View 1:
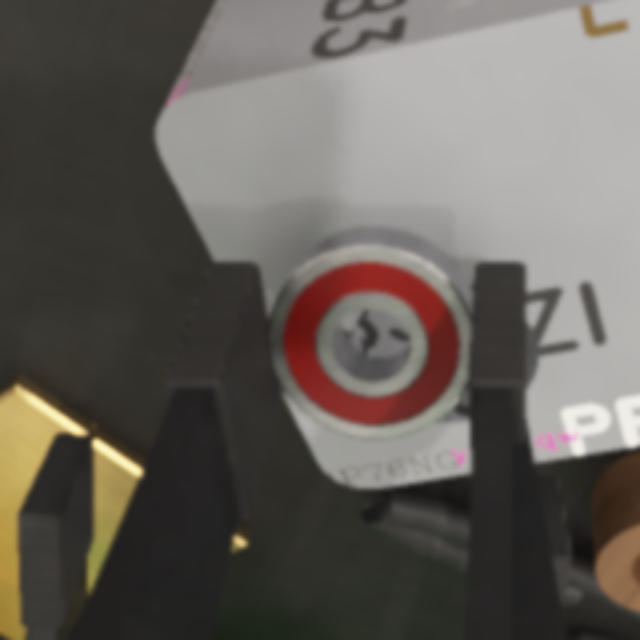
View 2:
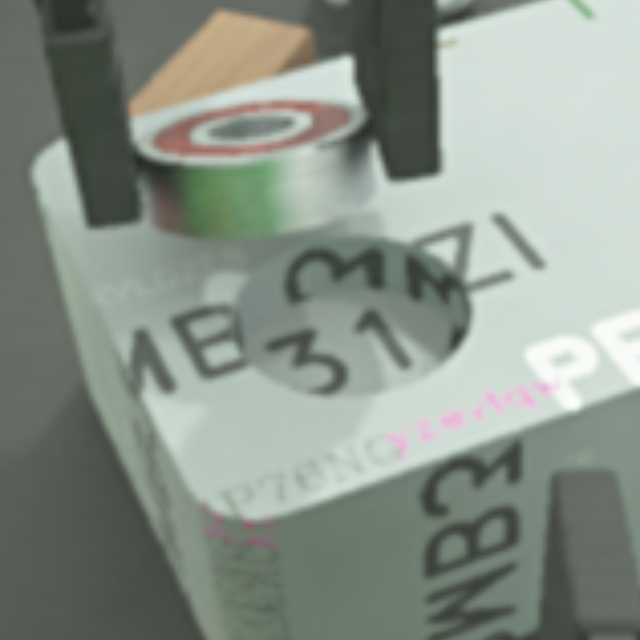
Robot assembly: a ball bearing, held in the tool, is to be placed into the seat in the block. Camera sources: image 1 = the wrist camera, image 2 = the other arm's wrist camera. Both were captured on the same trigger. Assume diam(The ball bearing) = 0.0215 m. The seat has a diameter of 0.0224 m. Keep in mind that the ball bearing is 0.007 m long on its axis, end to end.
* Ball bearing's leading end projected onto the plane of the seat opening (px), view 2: [269, 252]
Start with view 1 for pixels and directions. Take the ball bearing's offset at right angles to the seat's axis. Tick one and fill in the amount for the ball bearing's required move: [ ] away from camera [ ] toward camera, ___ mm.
Away from camera, 9.5 mm
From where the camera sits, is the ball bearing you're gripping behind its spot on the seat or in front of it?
In front
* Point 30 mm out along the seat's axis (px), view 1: [427, 561]
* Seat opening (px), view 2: [351, 312]
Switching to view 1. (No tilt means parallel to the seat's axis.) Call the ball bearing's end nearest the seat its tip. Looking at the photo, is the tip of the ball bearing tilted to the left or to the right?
To the right.
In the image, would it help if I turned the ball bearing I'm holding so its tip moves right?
No
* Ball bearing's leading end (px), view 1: [379, 322]
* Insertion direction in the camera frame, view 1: [0.00, -0.63, 0.78]
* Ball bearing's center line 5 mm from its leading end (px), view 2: [254, 147]
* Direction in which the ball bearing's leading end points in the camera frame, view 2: [0.11, 0.87, 0.48]
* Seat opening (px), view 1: [444, 355]
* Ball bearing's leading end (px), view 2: [262, 199]
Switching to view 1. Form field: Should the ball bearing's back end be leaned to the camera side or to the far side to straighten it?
The back end should be leaned 19.4° to the far side.
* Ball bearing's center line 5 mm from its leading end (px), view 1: [374, 339]
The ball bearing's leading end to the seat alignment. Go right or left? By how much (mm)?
Right, 7.6 mm
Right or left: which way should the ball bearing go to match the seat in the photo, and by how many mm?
Right, 7.6 mm
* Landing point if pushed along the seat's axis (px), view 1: [385, 286]
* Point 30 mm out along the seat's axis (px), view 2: [327, 17]
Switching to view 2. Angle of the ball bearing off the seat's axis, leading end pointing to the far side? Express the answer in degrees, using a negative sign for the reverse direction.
-19.5
